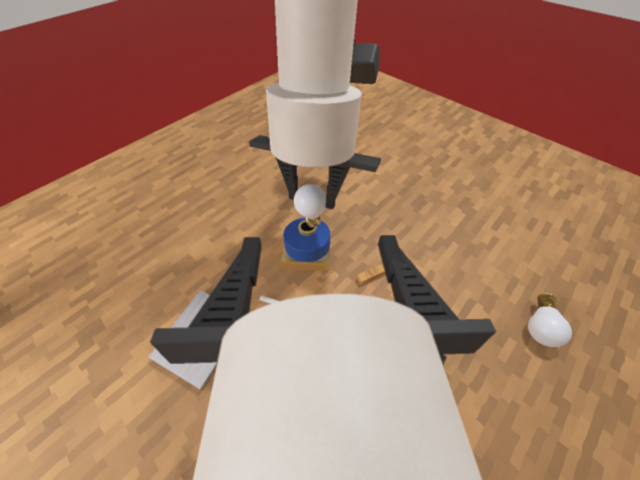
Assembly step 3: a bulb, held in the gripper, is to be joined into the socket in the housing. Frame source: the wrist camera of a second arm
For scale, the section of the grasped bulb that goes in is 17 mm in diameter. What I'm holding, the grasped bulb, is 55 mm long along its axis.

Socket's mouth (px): [307, 226]
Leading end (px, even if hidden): [313, 221]
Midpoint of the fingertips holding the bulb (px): [311, 202]
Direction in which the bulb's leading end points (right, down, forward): [0.07, 0.51, 0.86]
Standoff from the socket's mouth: 13.4 mm
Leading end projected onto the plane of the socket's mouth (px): [313, 229]
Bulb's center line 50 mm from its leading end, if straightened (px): [312, 186]
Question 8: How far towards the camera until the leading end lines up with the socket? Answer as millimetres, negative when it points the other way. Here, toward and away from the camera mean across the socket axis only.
-5.7
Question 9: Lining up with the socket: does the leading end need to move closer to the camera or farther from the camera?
Farther
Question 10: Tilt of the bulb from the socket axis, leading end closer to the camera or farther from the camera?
Farther
